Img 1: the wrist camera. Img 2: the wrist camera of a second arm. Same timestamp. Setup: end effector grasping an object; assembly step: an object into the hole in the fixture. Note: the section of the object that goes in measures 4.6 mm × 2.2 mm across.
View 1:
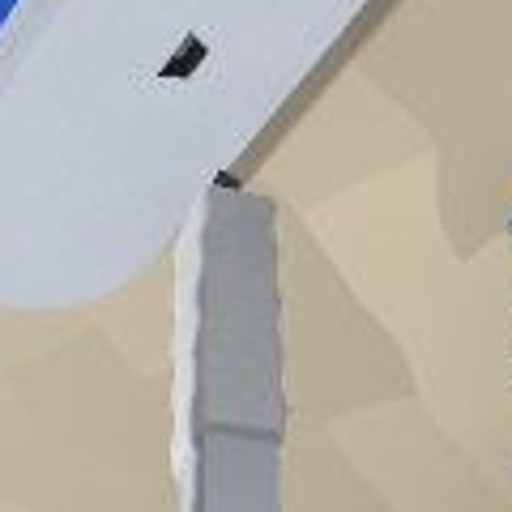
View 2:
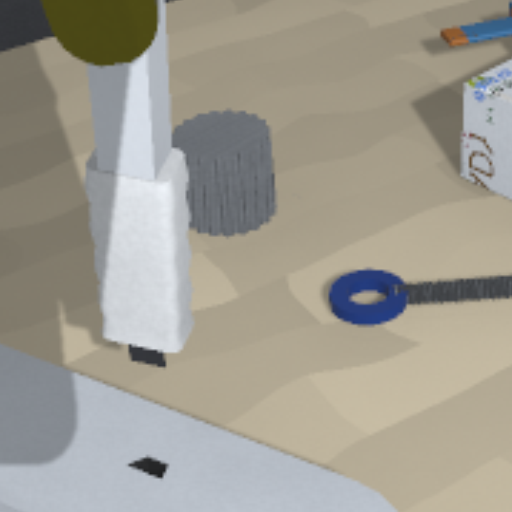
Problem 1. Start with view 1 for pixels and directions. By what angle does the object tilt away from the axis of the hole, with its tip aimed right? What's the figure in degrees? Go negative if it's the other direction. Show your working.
Tip at [223, 188]
30 mm back along its center line: [228, 474]
If it were straight, that would be at [317, 459]
The difference has a component of 88.2 px left
At about 13.37 px/mm, that's 88.2 / 13.37 = 6.6 mm
Its tail end leans asin(6.6 / 30) = 13° that way, so its tip points right
Answer: 13
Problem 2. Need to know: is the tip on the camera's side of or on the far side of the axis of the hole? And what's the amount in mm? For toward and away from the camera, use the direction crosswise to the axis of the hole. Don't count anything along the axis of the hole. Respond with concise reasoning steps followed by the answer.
View 1: tip at [223, 188], hole at [186, 59]
View 2: tip at [150, 358], hole at [150, 466]
Let g be the gap along the axis, d the offset away from view 1's camera, and s the offset to the right in view 1
s ≈ -0.7 mm
In view 1 it looks 11.7 mm out along the axis: 0.64 g + 0.77 d = 11.7
In view 2 it looks 1.2 mm across the axis (right is positive): 0.99 d - 0.15 s = 1.2
Solving: g = 17.0 mm, d = 1.1 mm
Answer: 1.1 mm to the far side
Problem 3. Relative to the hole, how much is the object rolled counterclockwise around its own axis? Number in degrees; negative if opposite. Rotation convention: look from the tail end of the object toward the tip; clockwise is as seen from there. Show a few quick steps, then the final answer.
Across its tip, its midline runs from [211, 185] to [234, 190]
Matched to the hole, that would run from [213, 182] to [232, 193]
So it's rolled about 19° counterclockwise
Answer: 19
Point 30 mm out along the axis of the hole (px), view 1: [265, 283]
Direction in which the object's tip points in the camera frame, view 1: [0.00, -0.79, 0.62]
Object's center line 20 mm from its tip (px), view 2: [140, 227]
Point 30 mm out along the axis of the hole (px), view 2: [131, 260]
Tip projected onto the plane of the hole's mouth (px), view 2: [160, 467]
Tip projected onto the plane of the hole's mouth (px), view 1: [182, 70]
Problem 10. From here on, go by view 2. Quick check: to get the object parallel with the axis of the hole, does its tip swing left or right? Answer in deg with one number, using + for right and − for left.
0
